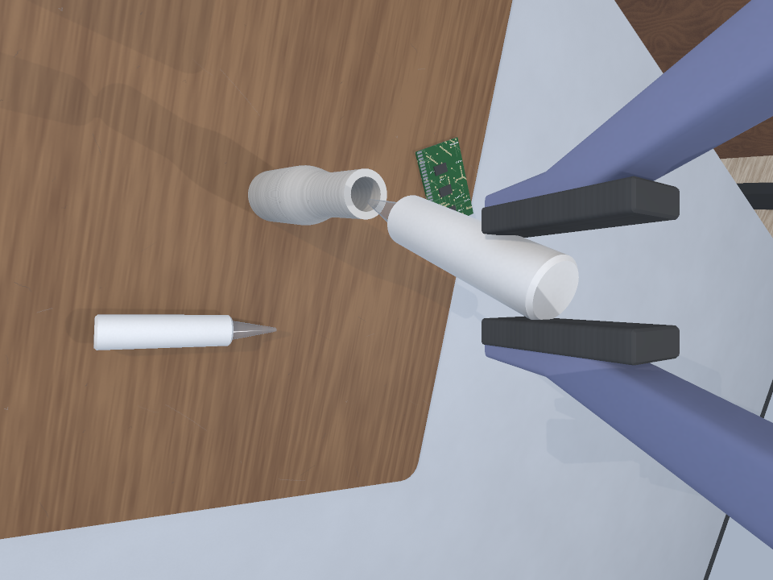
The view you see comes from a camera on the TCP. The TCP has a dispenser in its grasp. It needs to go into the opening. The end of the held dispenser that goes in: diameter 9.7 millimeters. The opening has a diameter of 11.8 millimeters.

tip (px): x=370, y=201
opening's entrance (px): x=366, y=194
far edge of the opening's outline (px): x=380, y=194
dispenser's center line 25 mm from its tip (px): x=409, y=220
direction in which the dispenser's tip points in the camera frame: [-0.51, -0.38, 0.77]
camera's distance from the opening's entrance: 15.9 cm
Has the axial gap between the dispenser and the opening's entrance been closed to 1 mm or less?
yes
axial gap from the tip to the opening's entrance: 0 mm
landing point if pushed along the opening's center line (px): x=369, y=201
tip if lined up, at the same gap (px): x=366, y=194
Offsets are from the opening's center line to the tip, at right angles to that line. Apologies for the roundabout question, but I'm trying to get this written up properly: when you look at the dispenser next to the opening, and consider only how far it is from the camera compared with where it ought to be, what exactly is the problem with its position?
It's too far from the camera
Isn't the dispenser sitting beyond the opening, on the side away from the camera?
Yes
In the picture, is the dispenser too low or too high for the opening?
It's too low in the picture.
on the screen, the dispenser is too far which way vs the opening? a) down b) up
a
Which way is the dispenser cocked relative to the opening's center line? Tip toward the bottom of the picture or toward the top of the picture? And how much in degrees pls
13 deg up
